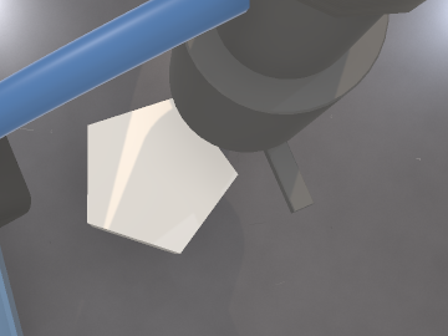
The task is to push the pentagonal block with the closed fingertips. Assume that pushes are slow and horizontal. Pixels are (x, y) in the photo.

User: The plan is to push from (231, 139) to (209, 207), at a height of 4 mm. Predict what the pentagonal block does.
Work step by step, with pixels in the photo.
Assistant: In the photo, it goes mostly down.
The center of mass is at (153, 179).
The push's line passes right of the center of mass.
Pushing down, right of the center of mass, turns it clockwise.
Answer: It slides, and turns clockwise by about 30° (seen from above).
